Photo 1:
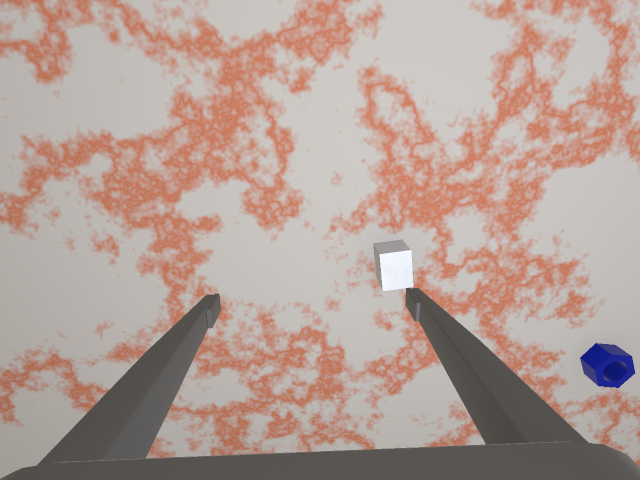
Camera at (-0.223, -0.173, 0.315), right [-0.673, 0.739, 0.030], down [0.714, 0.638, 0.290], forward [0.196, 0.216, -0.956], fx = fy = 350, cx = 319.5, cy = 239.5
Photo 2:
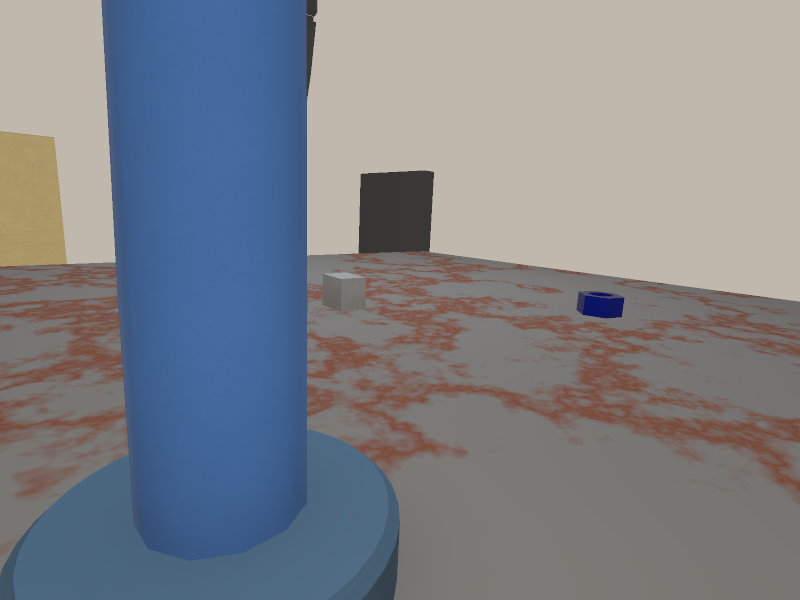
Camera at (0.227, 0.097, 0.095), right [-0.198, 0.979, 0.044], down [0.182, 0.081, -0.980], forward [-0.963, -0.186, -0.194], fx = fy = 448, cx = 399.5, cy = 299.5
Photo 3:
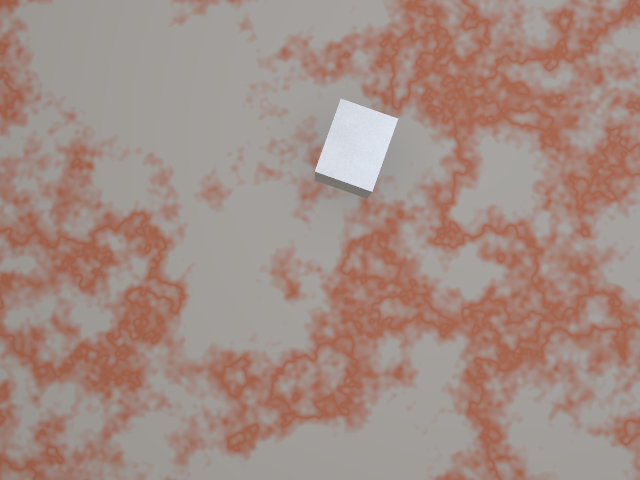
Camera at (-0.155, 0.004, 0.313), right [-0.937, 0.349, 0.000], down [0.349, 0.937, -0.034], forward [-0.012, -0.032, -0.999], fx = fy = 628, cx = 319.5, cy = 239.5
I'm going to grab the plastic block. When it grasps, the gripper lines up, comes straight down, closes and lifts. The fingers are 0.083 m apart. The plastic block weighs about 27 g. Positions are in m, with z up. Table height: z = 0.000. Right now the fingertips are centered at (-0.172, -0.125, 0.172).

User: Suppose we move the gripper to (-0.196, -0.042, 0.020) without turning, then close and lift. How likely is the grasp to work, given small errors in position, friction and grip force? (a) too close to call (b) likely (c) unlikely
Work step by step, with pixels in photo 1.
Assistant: Open fingertips: (351, 260) and (442, 258)
Their height above the table: 0.020 m
Way in: clear.
The fingers overlap it by 0.011 m from their tips.
Width at the pads: 0.027 m
Once gripped, the pads press on it head-on.
Weight: about 27 g
Center of mass: (392, 264), 0.006 m horizontally from the middle of where it's gripped
The pads can hold that.
Answer: b

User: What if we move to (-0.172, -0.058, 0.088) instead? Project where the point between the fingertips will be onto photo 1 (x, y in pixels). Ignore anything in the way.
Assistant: (380, 301)

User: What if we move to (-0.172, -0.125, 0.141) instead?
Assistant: (312, 272)

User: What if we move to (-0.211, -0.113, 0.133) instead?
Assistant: (377, 228)

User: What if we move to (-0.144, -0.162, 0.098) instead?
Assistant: (240, 241)
